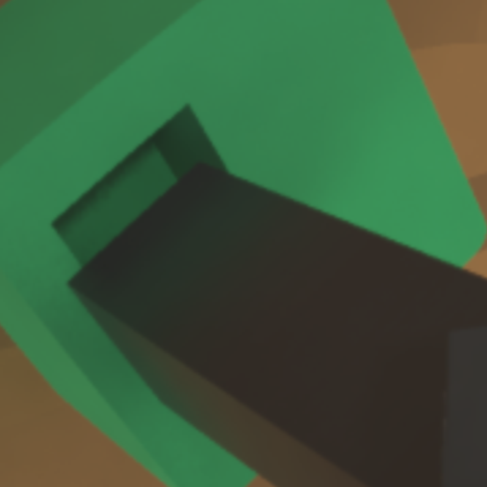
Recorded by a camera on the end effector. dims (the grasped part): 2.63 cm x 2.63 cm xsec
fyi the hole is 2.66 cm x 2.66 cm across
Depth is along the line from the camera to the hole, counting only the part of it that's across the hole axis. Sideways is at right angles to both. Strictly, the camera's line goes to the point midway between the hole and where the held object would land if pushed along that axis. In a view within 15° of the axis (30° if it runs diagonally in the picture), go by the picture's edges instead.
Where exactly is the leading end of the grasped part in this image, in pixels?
(178, 284)
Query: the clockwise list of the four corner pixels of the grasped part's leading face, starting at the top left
(65, 282), (199, 161), (280, 286), (161, 402)
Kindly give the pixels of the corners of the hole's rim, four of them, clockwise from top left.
(50, 223), (188, 102), (266, 234), (143, 350)
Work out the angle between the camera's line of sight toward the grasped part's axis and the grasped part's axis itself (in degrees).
34°
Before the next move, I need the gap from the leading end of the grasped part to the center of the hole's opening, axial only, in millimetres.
2.2 mm
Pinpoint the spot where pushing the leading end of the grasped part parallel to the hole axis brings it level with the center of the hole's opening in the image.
(171, 280)
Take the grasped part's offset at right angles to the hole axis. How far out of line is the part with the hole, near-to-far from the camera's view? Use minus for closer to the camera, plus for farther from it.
+5.6 mm
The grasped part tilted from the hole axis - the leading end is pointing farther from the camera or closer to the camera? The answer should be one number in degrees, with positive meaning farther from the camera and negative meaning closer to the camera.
2
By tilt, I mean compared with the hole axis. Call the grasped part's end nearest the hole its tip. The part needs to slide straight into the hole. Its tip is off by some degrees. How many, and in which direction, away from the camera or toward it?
2 degrees, away from the camera.
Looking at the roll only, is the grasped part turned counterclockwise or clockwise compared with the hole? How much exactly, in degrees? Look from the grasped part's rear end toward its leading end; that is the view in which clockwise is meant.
Counterclockwise, 1°
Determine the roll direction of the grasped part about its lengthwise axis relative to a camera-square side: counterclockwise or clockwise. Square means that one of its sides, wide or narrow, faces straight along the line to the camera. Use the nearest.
Clockwise
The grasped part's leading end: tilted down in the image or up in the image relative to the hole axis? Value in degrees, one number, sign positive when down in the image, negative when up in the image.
0
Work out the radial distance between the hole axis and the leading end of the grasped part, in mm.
8.3 mm
